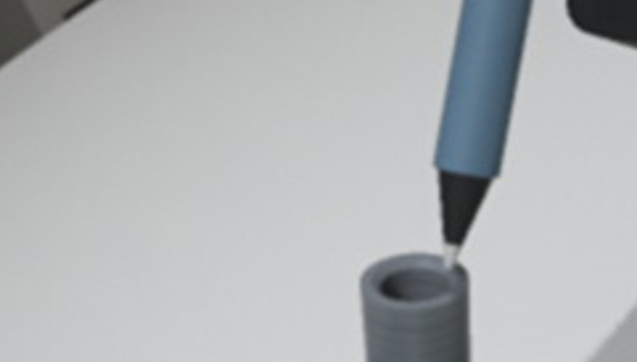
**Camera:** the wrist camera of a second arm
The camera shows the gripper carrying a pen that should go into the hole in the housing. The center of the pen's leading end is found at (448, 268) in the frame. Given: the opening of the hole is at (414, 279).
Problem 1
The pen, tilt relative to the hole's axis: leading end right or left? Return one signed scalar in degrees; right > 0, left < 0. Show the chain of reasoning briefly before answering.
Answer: Leading end at (448, 268)
20 mm back along its center line: (480, 94)
If it were straight, that would be at (443, 105)
The difference has a component of 39.2 px right
At about 9.25 px/mm, that's 39.2 / 9.25 = 4.2 mm
Its rear end leans asin(4.2 / 20) = 12° that way, so its leading end points left
So: -12
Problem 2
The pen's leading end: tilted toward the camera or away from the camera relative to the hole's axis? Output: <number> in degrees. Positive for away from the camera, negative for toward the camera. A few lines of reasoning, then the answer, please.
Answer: If it were straight, the pen would be seen about 60° from end-on
It's seen about 82° from end-on
Its rear end leans 82 - 60 = 22° away from the camera, so its leading end points toward the camera
So: -22
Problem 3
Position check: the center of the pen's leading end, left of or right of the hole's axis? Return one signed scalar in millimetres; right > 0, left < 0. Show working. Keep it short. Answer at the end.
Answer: Leading end at (448, 268), hole at (414, 279)
Gap along the axis ≈ 1.8 mm
Pushed straight in, it lands at (448, 281)
Its miss has a component of 34.4 px right
Scale that way ≈ 8.74 px/mm
Offset = 34.4 / 8.74 = 3.9 mm
So: +3.9
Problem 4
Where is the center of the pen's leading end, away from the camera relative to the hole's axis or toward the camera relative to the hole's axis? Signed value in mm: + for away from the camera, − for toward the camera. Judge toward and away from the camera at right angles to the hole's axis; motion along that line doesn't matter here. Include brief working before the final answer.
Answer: Leading end at (448, 268), hole at (414, 279)
Gap along the axis ≈ 1.8 mm
Pushed straight in, it lands at (448, 281)
Its miss has a component of 3.5 px toward the camera
Scale that way ≈ 4.44 px/mm
Offset = 3.5 / 4.44 = 0.8 mm
So: -0.8
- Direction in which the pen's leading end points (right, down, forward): [-0.18, 0.94, 0.28]
